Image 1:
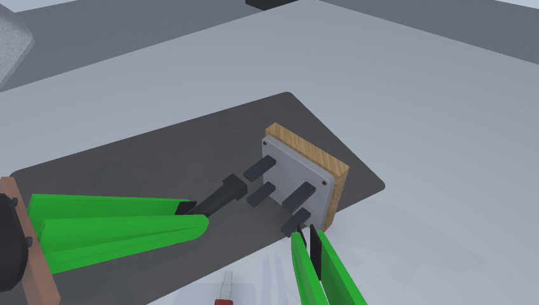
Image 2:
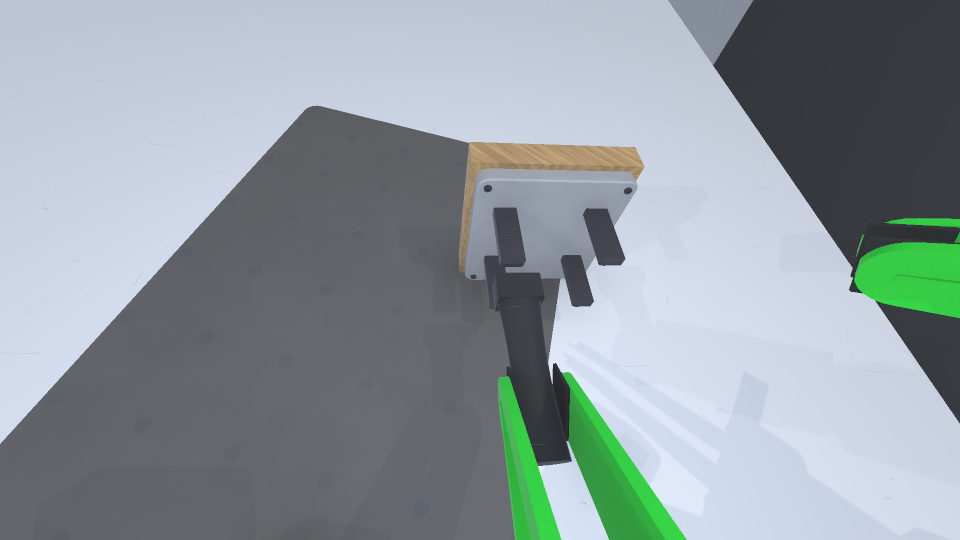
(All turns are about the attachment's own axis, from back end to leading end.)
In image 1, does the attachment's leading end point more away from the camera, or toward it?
Away
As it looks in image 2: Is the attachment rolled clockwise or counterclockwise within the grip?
Clockwise
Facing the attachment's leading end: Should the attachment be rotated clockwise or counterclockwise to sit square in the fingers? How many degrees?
Clockwise, 4 degrees
